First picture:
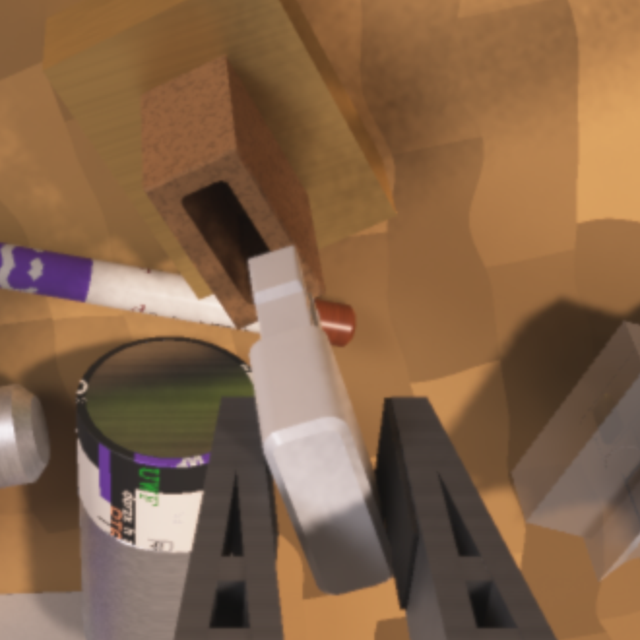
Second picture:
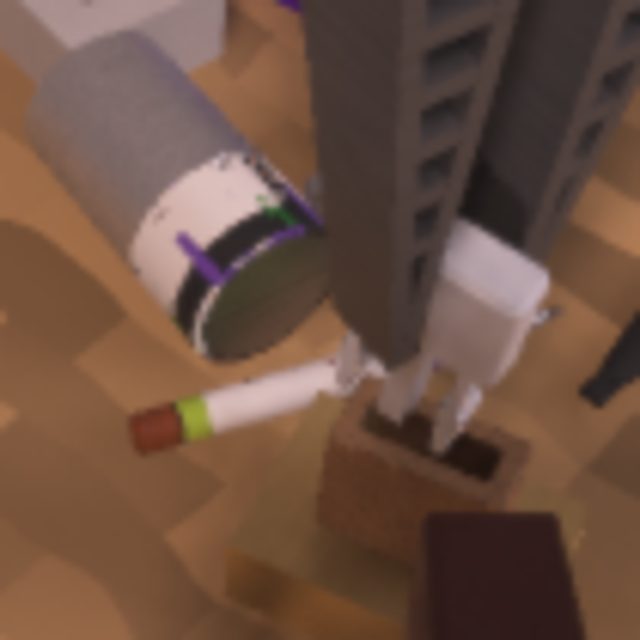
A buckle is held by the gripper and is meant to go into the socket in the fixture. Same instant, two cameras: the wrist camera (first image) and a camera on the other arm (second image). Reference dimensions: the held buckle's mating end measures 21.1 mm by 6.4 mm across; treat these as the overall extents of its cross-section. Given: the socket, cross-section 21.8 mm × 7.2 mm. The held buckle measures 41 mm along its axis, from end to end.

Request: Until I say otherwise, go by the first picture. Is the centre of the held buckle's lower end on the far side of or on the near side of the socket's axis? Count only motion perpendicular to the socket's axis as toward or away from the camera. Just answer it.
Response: far side

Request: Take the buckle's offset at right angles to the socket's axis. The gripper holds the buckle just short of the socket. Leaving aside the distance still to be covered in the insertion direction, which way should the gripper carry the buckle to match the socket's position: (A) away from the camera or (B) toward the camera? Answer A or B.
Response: B

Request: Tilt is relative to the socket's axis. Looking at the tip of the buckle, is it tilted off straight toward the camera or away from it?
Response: Away

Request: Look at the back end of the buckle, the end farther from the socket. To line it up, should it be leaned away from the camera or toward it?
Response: Away

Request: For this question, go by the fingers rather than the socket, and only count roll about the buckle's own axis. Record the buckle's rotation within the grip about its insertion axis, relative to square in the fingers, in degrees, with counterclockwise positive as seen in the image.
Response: +20°

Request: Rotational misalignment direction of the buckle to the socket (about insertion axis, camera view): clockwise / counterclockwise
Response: clockwise
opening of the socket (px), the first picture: [237, 244]
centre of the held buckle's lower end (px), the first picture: [291, 309]
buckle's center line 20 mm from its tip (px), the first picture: [310, 399]
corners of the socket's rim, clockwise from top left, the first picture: [177, 199], [224, 177], [293, 288], [248, 307]
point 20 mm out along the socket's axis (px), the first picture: [247, 338]
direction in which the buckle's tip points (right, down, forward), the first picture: [-0.02, -0.51, 0.86]
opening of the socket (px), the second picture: [431, 438]
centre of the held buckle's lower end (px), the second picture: [398, 403]
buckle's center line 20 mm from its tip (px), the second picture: [424, 331]
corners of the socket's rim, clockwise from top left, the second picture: [375, 394], [506, 449], [489, 484], [356, 427]
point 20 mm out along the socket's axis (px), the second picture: [448, 359]
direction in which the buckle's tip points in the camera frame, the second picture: [-0.10, 0.58, 0.81]
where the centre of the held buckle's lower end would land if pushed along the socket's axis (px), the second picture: [390, 449]
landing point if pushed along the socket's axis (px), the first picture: [283, 254]

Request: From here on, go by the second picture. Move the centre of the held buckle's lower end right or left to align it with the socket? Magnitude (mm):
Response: right, 6 mm

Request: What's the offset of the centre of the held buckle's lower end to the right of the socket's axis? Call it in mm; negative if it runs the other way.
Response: -6
